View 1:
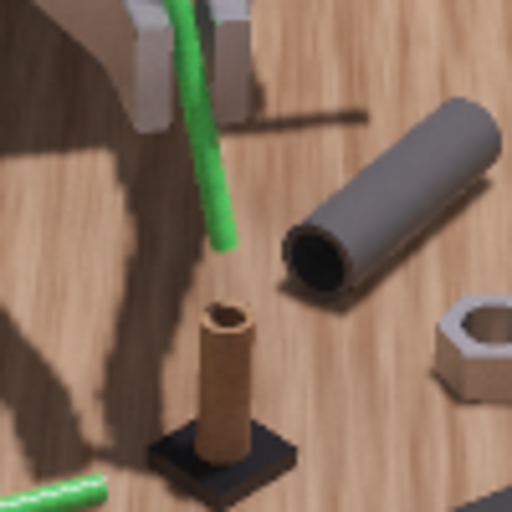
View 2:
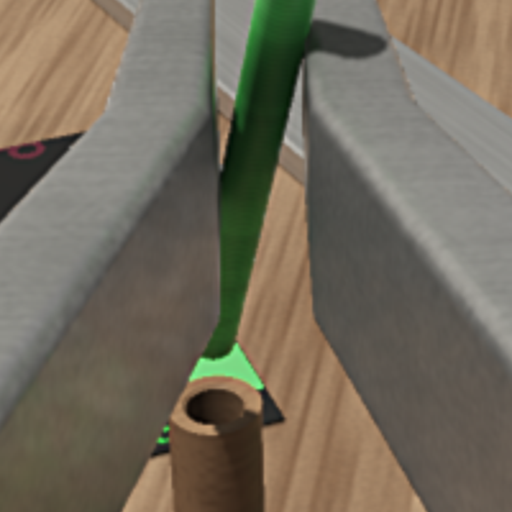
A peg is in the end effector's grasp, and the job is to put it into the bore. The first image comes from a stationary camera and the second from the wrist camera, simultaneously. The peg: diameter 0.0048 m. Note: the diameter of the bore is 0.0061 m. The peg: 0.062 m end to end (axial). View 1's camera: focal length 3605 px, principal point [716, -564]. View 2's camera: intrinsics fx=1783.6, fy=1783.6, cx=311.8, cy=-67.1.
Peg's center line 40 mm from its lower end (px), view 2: [271, 65]
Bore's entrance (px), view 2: [214, 404]
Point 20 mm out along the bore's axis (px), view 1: [232, 219]
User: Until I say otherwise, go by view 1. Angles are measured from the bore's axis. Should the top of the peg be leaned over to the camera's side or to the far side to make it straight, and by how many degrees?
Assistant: To the camera's side, 18 degrees.
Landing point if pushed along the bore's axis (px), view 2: [215, 432]
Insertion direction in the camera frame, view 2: [0.01, 0.92, 0.39]
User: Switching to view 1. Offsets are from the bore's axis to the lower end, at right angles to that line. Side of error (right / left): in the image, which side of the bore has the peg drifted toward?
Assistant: Left
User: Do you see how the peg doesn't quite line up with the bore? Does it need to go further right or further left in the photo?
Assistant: It needs to go further right.
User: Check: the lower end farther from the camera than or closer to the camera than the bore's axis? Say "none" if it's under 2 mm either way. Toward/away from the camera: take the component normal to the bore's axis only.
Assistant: Farther
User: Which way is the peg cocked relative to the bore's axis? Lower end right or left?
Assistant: Right
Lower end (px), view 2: [211, 339]
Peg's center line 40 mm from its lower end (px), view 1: [181, 27]
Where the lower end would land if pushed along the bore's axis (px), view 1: [223, 301]
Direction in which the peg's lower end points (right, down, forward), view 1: [0.18, 0.98, 0.08]
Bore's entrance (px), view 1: [228, 316]
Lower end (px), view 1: [225, 248]
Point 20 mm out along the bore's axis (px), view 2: [207, 237]
